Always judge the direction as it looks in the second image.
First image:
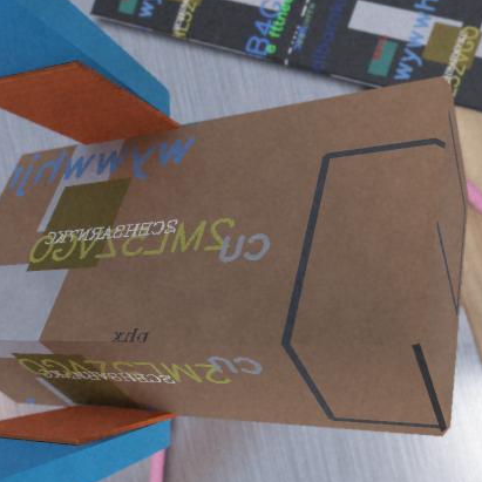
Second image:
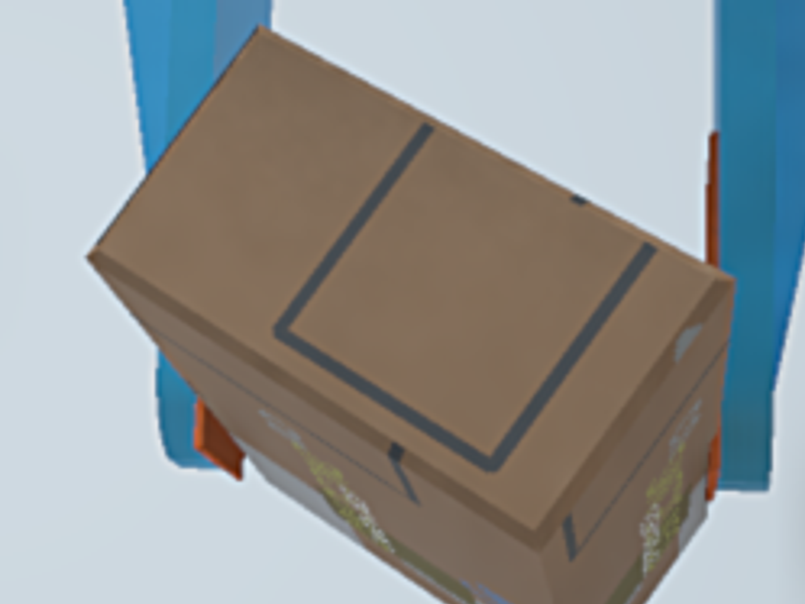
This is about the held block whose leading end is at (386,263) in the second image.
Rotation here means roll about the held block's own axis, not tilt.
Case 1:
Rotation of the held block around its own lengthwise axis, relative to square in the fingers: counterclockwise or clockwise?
Clockwise
